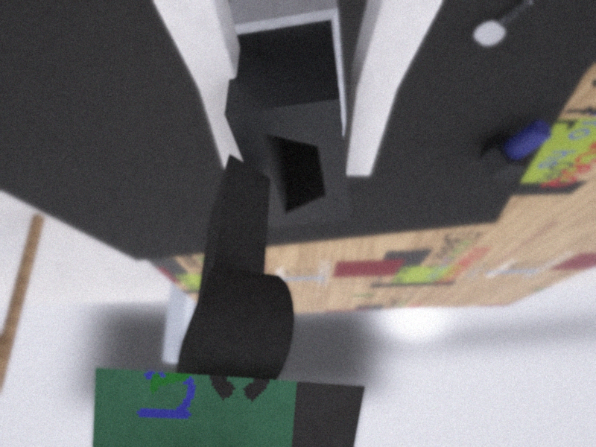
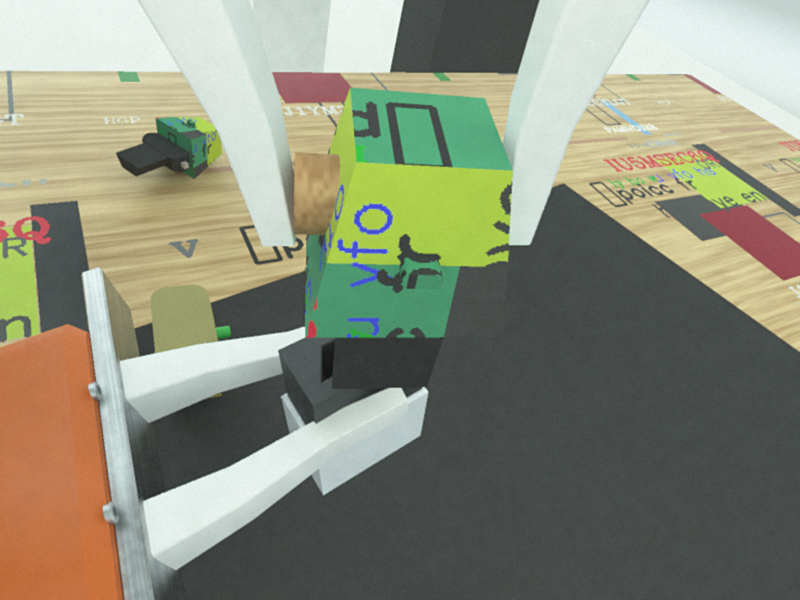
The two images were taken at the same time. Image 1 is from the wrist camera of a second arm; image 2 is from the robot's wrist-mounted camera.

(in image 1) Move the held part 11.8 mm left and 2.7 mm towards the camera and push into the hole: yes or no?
No. That move goes the wrong way. Tilt the held part's tail end 5 degrees towards the camera, pivoting on its tip. Roll it 28 degrees counterclockwise, as seen from its tail end. Shift the held part 11.8 mm right and 2.7 mm towards the camera. Then slide it straight in.
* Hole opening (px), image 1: x=297, y=175
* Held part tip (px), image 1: x=240, y=191
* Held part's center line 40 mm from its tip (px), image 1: x=217, y=403
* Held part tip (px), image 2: x=378, y=373
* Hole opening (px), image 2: x=354, y=346
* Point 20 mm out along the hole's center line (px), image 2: x=353, y=299
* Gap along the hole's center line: 2.7 mm
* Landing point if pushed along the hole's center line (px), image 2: x=378, y=379
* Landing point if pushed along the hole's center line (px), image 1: x=240, y=181
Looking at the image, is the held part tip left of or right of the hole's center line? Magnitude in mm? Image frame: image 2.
Right, 6.3 mm
